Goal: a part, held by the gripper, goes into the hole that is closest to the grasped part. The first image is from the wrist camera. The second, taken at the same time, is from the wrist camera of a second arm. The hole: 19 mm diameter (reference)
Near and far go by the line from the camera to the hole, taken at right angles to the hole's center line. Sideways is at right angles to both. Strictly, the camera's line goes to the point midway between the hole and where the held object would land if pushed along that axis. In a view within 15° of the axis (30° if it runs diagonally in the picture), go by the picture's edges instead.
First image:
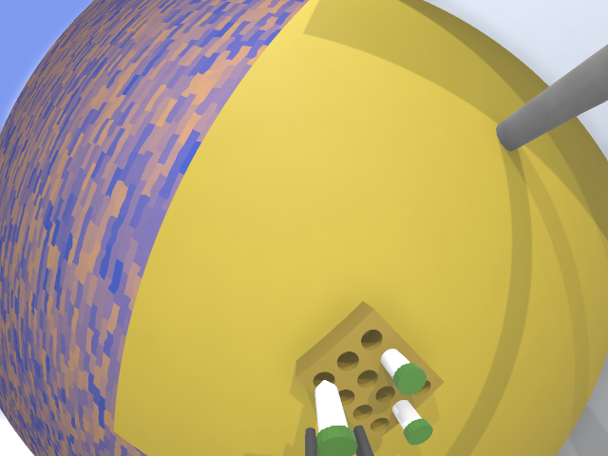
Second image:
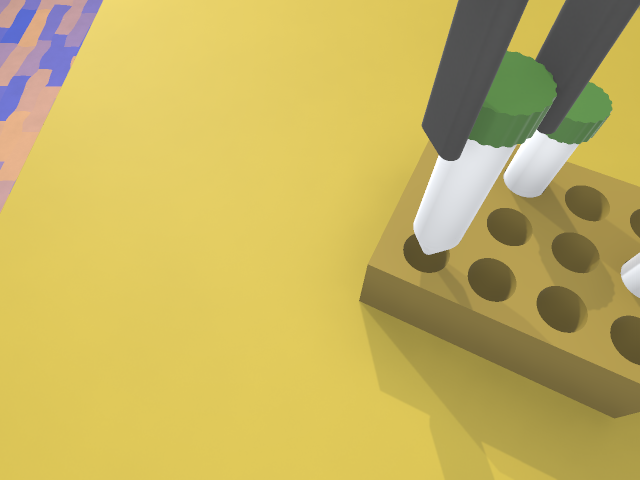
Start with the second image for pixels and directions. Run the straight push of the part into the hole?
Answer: Yes. It's lined up and straight, so slide it straight in.
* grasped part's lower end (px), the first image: (324, 382)
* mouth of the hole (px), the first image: (324, 381)
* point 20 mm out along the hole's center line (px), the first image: (326, 392)
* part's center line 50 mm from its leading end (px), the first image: (330, 415)
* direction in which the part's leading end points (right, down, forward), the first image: [0.00, 0.12, 0.99]
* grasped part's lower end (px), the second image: (428, 249)
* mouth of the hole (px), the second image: (426, 251)
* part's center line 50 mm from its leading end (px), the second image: (464, 173)
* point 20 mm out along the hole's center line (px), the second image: (438, 226)
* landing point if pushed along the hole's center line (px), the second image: (427, 251)
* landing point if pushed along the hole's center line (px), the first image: (324, 381)
